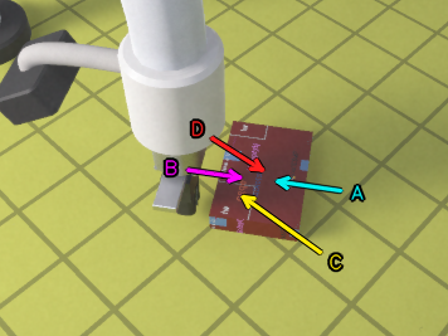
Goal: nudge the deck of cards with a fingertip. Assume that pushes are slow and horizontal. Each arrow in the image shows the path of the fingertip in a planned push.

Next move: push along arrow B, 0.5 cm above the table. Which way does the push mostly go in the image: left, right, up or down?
right

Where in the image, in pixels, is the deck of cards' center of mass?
(263, 178)

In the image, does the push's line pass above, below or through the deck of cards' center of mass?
Through it

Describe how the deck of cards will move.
It slides along with almost no turn.
